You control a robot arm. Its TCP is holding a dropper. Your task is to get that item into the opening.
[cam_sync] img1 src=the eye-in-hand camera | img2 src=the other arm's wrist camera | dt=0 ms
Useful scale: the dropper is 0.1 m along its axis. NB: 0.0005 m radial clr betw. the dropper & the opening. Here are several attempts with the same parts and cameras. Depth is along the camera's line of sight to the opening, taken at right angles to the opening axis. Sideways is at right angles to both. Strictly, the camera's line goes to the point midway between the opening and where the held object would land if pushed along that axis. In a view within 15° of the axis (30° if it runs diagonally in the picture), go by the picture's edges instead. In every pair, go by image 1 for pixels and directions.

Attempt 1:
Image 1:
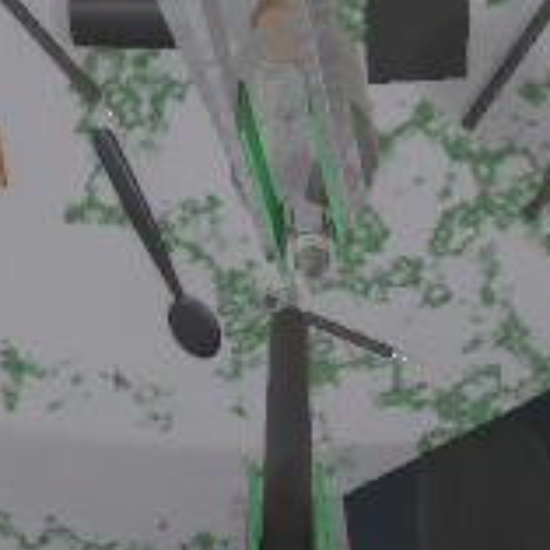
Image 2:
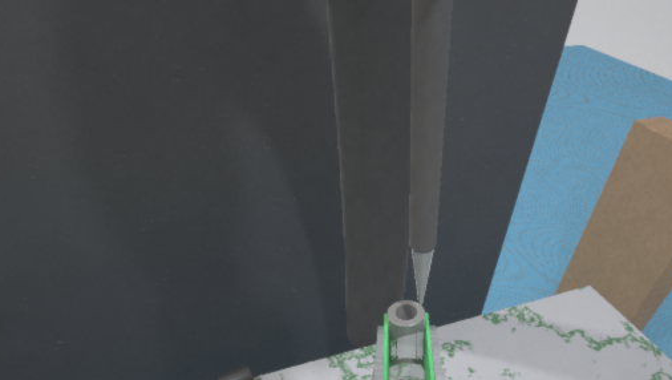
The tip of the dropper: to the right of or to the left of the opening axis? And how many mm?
Left, 4 mm

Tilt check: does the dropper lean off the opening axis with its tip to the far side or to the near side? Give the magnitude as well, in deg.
Far side, 5°

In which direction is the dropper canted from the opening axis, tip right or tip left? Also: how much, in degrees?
Right, 1°
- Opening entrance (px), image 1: [312, 262]
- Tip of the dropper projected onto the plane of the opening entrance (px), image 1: [289, 263]
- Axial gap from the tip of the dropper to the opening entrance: 4 mm

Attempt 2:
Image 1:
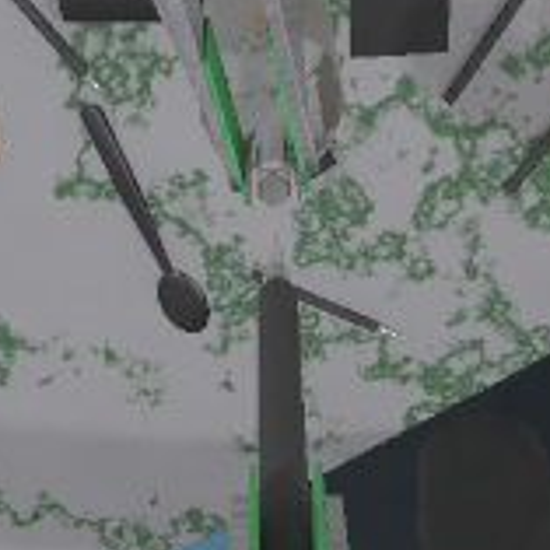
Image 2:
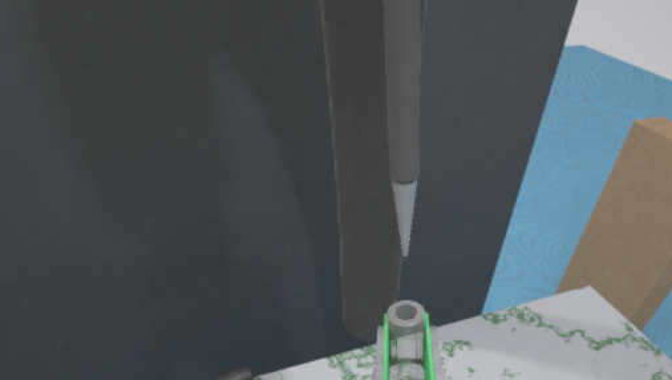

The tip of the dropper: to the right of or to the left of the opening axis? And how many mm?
0 mm

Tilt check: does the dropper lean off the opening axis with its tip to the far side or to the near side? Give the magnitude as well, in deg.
0°

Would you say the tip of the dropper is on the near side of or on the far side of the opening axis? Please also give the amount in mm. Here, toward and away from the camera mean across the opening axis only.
0 mm

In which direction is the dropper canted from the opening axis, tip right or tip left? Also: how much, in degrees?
0°
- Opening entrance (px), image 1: [274, 190]
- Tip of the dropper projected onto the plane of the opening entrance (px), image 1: [274, 190]
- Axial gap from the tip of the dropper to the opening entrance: 21 mm

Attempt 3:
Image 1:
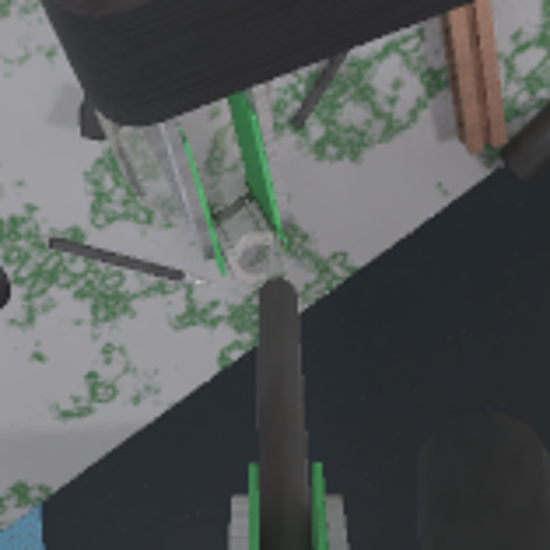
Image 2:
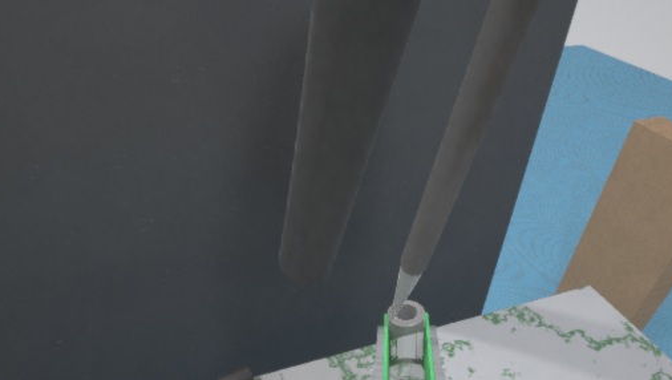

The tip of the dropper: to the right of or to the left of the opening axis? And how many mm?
Right, 5 mm

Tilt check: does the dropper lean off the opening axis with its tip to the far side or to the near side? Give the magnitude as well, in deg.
Far side, 13°

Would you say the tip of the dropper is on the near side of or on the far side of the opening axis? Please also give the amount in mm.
Near side, 5 mm

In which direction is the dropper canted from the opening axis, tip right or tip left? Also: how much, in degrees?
Right, 12°
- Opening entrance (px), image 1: [257, 259]
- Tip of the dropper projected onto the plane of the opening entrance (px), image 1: [270, 227]
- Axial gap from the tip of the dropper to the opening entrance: 3 mm

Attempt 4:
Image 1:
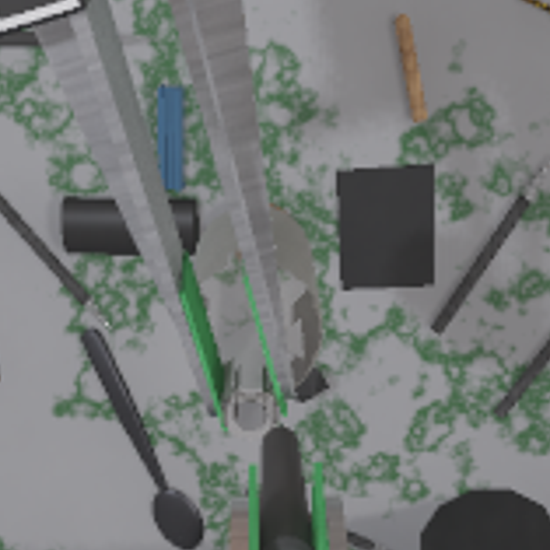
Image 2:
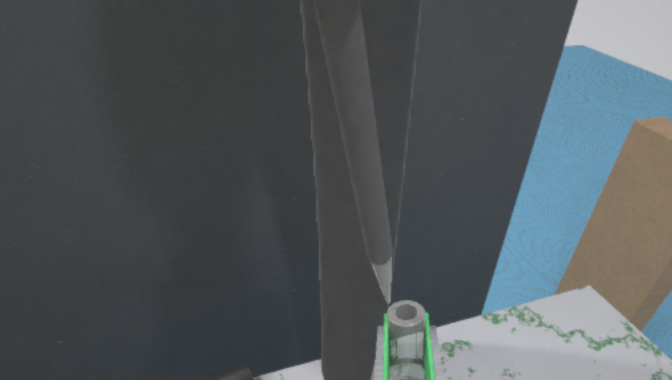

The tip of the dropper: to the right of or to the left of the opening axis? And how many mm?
Right, 6 mm

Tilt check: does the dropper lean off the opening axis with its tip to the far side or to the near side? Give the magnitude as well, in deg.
Far side, 15°

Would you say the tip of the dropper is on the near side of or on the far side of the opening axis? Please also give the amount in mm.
Far side, 1 mm

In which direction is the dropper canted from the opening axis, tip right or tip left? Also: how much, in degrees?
0°
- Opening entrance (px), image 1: [250, 415]
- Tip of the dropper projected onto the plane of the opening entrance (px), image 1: [278, 419]
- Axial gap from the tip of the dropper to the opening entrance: 2 mm

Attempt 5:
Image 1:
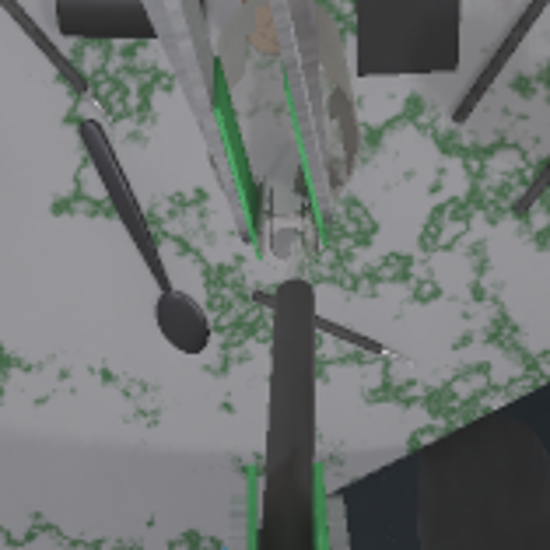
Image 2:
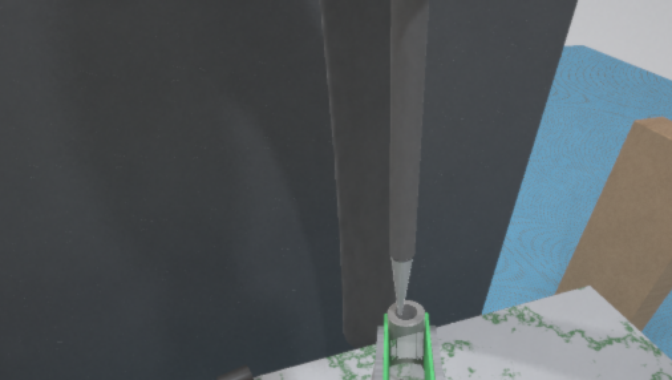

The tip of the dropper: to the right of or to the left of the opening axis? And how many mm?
Right, 2 mm

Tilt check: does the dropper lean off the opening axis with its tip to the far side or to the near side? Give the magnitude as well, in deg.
0°

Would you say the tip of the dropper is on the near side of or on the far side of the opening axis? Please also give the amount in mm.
Near side, 1 mm

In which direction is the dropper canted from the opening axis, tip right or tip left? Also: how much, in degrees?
Right, 2°
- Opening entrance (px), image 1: [288, 244]
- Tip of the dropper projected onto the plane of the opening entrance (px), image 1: [296, 236]
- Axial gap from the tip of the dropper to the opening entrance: 0 mm

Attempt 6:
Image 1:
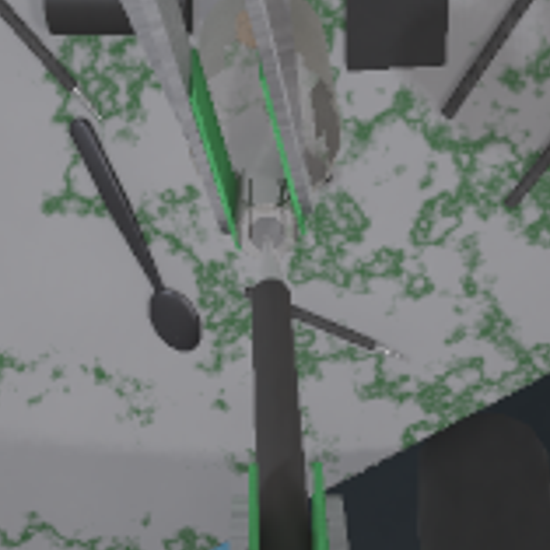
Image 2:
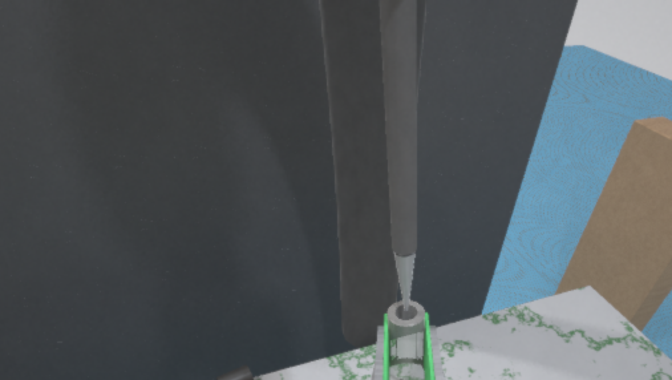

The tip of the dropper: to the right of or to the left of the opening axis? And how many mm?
0 mm

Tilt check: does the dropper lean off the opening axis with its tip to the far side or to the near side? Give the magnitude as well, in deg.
0°

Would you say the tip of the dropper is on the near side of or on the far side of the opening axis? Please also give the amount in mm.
0 mm

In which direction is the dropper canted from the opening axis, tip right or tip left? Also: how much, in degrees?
Left, 1°
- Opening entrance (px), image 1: [267, 233]
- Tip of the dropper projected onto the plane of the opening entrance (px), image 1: [267, 235]
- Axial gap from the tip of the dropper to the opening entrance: 1 mm
